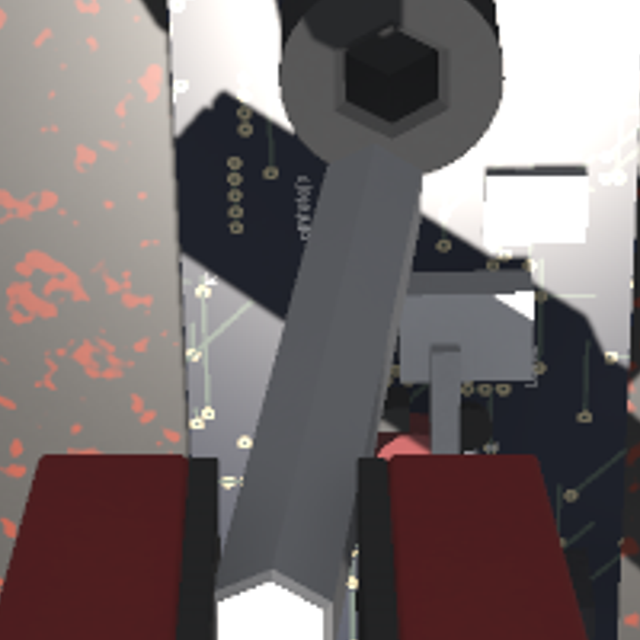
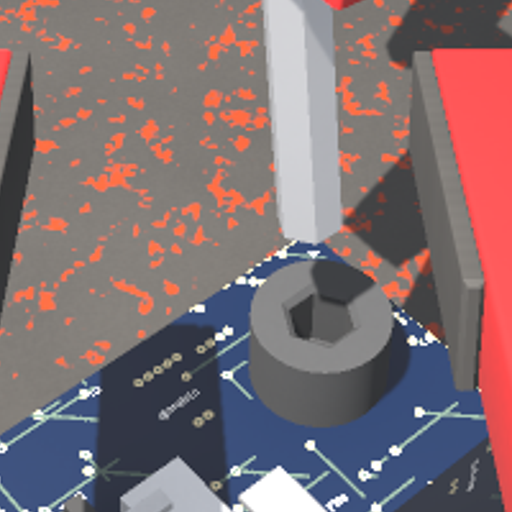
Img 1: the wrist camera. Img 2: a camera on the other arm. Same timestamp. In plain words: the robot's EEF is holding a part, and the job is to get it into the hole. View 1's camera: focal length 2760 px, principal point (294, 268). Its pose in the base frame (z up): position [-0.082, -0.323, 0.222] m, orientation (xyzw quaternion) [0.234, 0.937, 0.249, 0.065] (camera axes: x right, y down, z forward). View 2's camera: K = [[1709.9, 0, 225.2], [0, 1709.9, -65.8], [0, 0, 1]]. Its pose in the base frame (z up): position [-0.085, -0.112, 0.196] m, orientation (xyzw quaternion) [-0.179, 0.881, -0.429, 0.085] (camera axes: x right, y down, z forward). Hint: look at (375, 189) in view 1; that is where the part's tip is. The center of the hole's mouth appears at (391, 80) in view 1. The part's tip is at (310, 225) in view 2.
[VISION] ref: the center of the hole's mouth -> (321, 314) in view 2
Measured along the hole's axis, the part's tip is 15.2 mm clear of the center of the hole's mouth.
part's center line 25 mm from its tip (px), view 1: (332, 371)
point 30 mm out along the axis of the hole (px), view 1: (403, 278)
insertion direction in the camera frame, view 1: [0.01, -0.50, 0.87]
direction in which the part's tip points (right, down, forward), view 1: [0.13, -0.49, 0.86]
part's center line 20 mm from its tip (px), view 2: (301, 85)
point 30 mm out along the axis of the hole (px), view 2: (332, 135)
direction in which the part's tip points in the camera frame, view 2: [0.07, 0.84, 0.53]
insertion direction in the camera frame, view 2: [0.00, 0.79, 0.62]
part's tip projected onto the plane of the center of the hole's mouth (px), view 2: (305, 311)
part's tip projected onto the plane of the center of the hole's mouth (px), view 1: (371, 94)
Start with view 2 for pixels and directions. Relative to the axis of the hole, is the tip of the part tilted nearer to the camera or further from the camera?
nearer
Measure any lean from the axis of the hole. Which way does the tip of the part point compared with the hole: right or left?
Right
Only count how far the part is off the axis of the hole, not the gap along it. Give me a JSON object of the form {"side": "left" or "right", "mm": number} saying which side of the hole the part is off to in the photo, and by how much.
{"side": "left", "mm": 1.9}
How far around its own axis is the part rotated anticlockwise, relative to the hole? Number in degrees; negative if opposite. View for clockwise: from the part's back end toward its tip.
-1
